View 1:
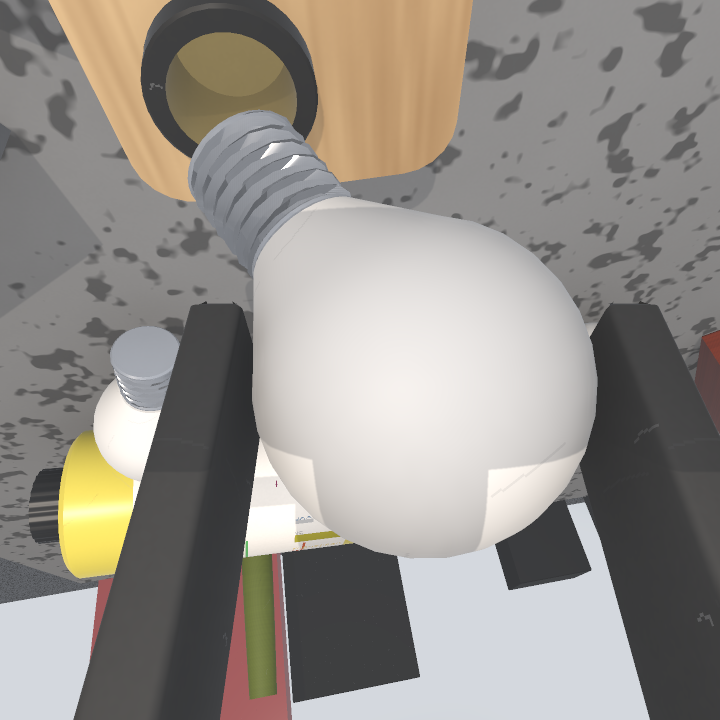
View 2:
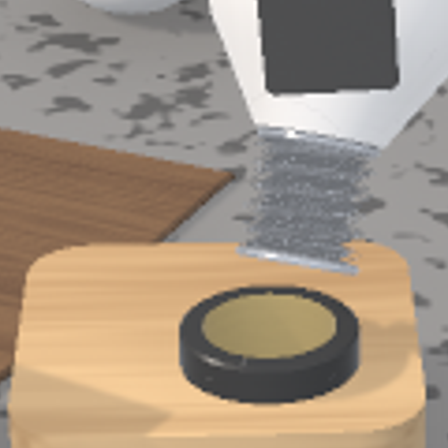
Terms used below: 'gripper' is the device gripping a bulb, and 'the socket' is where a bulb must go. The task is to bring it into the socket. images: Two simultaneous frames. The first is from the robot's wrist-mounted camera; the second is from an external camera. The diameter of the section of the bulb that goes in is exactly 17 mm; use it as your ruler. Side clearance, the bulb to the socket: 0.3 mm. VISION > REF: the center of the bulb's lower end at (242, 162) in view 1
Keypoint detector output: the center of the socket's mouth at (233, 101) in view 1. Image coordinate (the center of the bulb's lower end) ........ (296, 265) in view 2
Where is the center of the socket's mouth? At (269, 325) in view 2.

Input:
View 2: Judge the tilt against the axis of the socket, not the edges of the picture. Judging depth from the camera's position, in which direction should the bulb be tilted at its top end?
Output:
Toward the camera's position
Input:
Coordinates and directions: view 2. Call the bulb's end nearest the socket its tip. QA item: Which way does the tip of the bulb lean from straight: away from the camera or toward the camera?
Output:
The tip leans 27° toward the camera.
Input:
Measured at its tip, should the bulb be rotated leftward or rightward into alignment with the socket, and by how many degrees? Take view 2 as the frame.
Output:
Rightward, 11°
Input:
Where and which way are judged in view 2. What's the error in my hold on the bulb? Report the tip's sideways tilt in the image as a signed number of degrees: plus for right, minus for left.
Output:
-11°
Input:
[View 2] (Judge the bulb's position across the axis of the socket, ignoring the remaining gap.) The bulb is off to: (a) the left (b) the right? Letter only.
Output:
b
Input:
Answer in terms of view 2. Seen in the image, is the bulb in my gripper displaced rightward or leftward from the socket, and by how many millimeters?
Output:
Rightward, 3.7 mm
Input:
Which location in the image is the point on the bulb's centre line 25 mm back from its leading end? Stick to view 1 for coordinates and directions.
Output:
(348, 295)
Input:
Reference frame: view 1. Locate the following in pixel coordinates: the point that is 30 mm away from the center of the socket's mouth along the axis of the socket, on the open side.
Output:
(240, 256)
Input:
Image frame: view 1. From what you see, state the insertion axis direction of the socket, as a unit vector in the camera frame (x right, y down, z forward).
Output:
[-0.17, -0.83, 0.53]
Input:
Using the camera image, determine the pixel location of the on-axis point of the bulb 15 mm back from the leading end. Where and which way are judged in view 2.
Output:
(317, 152)
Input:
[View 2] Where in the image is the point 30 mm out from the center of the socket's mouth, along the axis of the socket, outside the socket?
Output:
(265, 117)
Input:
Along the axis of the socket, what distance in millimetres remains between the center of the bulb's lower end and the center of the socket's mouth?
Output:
8.8 mm
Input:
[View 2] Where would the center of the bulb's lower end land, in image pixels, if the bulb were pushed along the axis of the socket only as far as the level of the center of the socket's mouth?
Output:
(297, 324)
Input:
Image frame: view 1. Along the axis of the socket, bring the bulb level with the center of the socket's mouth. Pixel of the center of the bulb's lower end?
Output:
(240, 125)
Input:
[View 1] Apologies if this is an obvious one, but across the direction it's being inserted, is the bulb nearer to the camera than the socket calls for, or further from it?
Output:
further
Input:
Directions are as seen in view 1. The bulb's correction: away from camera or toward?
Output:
Toward the camera.
